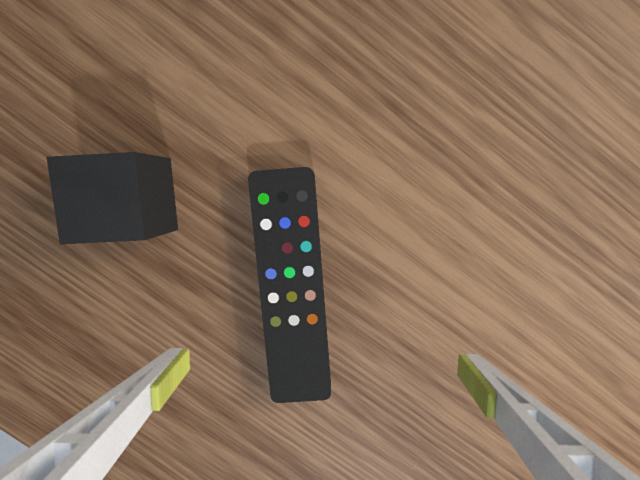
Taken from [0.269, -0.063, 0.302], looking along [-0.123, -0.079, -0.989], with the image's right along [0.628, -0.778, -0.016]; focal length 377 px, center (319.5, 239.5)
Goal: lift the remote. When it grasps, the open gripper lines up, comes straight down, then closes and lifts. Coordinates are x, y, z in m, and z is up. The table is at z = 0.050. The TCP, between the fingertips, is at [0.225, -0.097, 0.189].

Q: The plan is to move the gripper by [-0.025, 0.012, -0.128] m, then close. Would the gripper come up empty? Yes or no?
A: No

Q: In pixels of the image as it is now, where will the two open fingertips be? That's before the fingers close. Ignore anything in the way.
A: [222, 287] and [350, 289]

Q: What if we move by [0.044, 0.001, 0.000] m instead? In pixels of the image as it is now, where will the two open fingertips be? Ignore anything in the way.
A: [270, 251] and [551, 256]

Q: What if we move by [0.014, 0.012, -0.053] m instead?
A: [229, 266] and [418, 269]

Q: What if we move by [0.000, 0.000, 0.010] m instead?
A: [177, 374] and [469, 380]

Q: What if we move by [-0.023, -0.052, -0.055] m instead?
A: [288, 406] and [466, 411]
